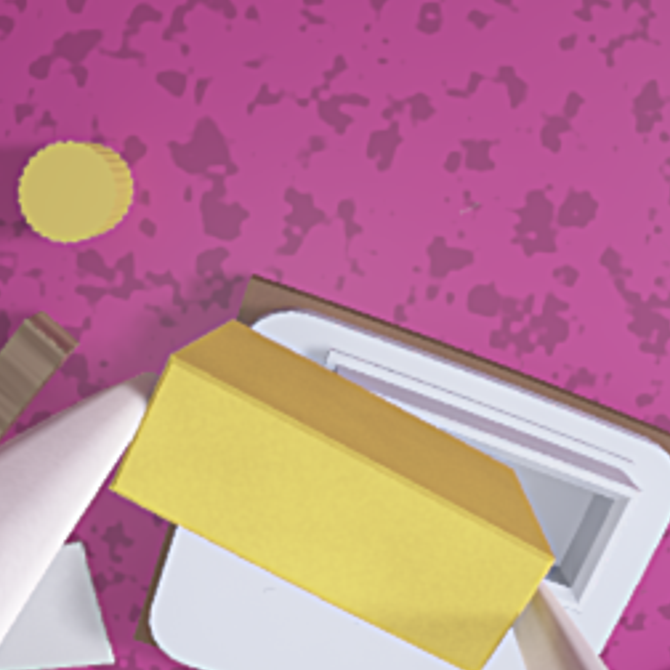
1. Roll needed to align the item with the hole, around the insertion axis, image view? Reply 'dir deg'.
ccw 7
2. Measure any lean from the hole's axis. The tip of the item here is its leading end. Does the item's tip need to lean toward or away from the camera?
It needs to lean toward the camera.
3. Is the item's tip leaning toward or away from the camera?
It's leaning away from the camera.
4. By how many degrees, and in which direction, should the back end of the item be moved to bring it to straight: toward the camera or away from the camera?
5°, away from the camera
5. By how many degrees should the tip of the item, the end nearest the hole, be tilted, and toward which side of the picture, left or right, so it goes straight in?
3° to the left
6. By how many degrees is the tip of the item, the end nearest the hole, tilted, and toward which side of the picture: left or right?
3° to the right
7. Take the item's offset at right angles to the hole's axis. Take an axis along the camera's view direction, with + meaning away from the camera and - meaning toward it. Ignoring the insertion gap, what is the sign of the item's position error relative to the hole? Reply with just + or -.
-
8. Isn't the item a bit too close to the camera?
Yes
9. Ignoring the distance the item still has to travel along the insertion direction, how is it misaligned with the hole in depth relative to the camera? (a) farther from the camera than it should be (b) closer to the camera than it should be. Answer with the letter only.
b
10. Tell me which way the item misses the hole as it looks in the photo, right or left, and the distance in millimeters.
Left, 17.9 millimeters
